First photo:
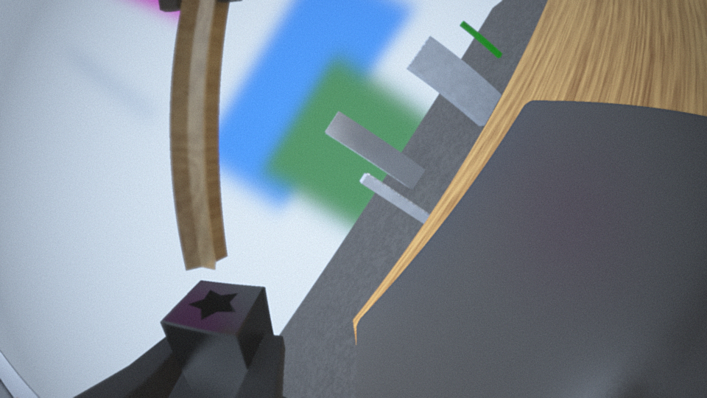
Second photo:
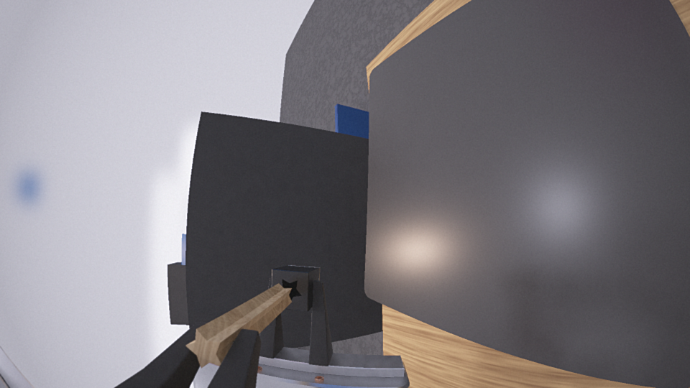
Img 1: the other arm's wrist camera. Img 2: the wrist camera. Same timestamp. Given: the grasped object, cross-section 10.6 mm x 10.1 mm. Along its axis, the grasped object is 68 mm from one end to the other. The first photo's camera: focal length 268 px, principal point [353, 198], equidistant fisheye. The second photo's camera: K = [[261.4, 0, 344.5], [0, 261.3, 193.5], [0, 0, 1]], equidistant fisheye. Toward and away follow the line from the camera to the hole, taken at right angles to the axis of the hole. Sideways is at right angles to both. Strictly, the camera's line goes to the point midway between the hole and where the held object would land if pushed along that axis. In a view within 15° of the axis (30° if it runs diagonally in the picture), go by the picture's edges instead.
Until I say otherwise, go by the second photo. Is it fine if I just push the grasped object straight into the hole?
No. Tilt the grasped object's rear end 3° up in the image, pivoting on its tip. Twist it 17° counterclockwise, as seen from its rear end. Then push it straight in.
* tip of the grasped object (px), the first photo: [204, 260]
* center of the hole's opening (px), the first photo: [214, 303]
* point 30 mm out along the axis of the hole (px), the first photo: [192, 174]
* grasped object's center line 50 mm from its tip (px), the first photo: [200, 21]
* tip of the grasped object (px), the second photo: [282, 294]
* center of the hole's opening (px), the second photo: [289, 290]
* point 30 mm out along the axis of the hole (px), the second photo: [267, 302]
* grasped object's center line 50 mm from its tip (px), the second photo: [236, 328]
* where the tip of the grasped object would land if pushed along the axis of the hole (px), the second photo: [289, 290]
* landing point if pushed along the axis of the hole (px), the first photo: [214, 303]
